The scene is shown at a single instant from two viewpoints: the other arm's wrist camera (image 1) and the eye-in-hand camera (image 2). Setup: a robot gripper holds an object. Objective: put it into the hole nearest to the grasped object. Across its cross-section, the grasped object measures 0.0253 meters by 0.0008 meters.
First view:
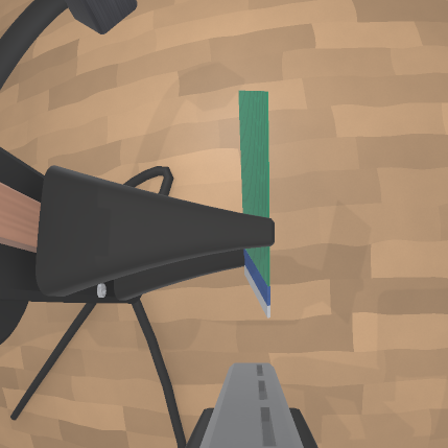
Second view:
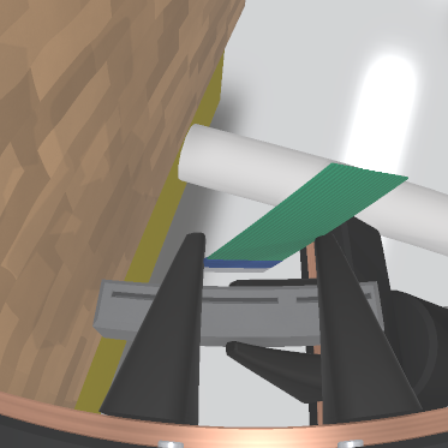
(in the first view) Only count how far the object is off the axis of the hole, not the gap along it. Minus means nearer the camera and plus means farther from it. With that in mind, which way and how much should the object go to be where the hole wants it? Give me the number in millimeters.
-1.9 mm
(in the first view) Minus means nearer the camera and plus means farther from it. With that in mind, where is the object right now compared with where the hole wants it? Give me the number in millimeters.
+1.9 mm
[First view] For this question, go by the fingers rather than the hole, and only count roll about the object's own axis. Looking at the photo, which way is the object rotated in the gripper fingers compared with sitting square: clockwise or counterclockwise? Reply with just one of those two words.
counterclockwise
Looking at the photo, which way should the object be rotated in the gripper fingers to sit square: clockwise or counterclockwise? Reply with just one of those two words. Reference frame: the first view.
clockwise
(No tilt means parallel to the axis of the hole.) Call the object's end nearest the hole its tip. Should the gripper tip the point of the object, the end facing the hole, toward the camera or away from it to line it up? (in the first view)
Toward the camera
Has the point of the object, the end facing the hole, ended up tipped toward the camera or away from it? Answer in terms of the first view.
Away from it
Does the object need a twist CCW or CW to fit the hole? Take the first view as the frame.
It needs a 15° twist CW.
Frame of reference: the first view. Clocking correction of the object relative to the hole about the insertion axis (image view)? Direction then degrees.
CW 15 deg
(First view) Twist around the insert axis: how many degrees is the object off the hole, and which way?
15°, counterclockwise
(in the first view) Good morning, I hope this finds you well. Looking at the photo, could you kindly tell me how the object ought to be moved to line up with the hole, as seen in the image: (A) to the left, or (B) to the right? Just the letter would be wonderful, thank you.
B
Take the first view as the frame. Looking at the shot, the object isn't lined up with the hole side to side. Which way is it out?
Left
